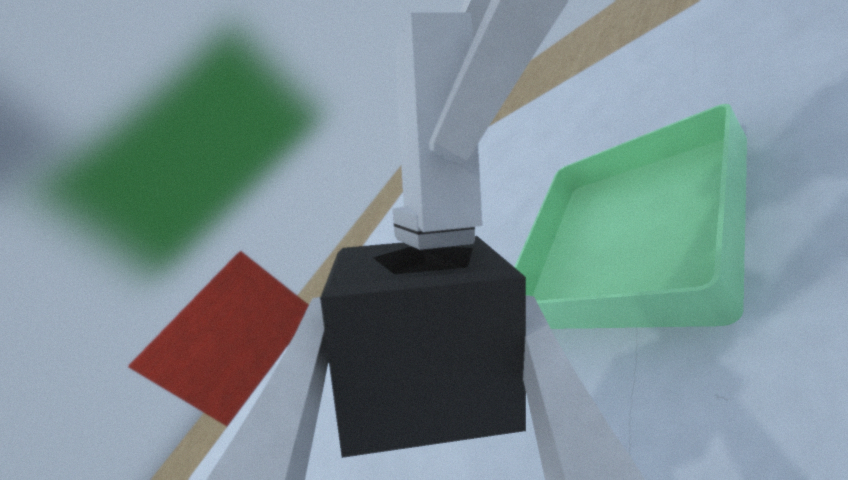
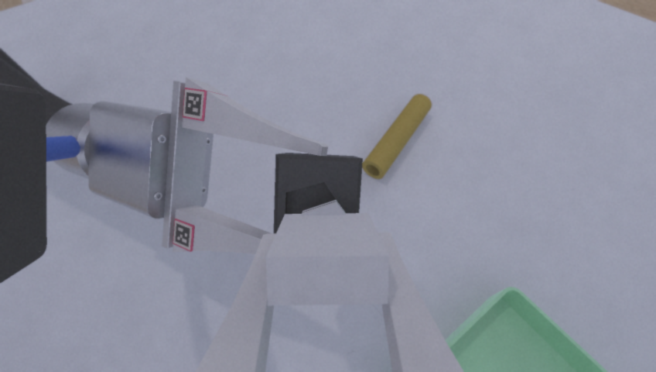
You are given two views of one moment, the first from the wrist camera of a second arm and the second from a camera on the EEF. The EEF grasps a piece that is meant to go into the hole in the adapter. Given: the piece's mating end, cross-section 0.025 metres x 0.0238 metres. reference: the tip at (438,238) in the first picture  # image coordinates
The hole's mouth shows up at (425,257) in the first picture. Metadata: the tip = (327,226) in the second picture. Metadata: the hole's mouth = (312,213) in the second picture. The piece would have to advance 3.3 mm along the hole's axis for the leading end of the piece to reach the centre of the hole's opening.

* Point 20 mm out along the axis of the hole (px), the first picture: (420,184)
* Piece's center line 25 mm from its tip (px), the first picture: (433,151)
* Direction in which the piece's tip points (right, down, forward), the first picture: [0.06, 0.97, 0.23]
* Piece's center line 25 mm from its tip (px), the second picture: (327,244)
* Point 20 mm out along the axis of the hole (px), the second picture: (309,224)
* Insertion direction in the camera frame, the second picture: [-0.01, -0.13, 0.99]
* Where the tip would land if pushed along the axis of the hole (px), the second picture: (327,224)
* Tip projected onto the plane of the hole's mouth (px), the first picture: (439,249)

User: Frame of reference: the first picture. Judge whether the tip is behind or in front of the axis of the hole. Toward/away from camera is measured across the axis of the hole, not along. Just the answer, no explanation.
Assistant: Behind

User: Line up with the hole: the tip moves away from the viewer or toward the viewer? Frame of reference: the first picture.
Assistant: Toward

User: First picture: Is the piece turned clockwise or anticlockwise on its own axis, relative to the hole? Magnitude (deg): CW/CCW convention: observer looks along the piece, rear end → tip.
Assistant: 4 degrees anticlockwise

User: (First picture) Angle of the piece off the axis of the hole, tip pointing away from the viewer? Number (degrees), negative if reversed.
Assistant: 0

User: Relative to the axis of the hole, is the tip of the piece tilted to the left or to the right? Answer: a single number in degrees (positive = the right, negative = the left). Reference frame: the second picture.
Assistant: 0

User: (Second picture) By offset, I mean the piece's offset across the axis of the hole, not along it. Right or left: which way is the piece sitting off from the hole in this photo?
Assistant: right

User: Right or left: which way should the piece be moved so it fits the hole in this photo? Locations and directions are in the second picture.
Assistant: left
